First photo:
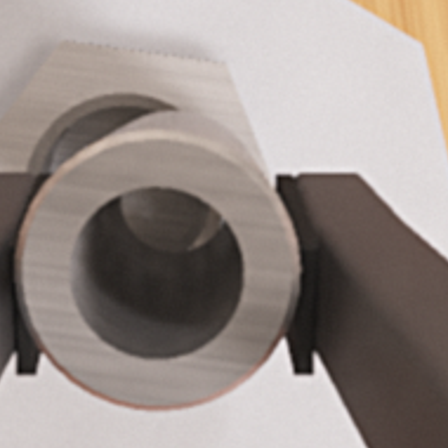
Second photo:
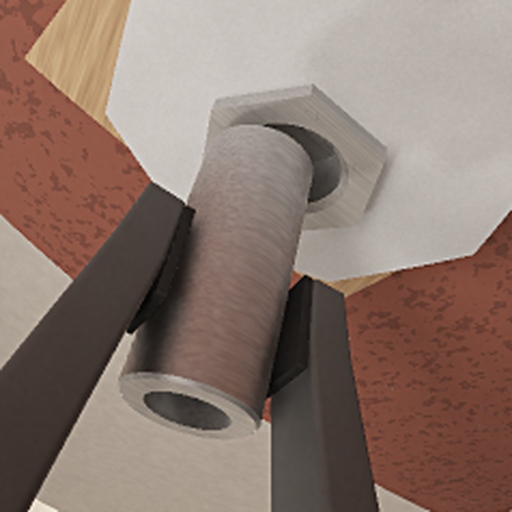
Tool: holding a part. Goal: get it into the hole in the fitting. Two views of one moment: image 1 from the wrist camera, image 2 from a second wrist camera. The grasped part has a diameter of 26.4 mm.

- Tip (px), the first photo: [174, 198]
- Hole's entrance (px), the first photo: [124, 193]
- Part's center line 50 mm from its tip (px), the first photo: [162, 248]
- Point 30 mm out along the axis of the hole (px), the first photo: [114, 223]
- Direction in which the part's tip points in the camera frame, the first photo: [0.03, -0.10, 0.99]
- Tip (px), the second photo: [259, 165]
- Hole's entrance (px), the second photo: [287, 171]
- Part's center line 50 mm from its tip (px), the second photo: [207, 340]
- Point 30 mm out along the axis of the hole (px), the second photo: [263, 262]
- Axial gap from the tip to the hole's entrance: 4 mm
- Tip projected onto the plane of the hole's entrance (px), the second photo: [262, 155]
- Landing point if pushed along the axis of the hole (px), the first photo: [174, 195]
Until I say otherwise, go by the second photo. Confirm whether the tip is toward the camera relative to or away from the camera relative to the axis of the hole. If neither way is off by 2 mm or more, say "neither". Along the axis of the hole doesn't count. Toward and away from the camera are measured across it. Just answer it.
Toward
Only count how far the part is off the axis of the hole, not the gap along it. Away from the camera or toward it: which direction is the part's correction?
Away from the camera.
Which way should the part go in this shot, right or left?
It should go right.
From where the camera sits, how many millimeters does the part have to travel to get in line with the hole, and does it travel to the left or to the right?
7 mm, to the right
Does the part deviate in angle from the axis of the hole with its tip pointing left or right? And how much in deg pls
Left, 1°
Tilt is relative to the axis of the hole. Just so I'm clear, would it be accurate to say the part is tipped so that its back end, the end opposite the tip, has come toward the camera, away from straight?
No
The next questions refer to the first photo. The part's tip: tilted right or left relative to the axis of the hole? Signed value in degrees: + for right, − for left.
1
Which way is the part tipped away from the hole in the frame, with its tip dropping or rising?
dropping
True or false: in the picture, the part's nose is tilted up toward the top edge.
False
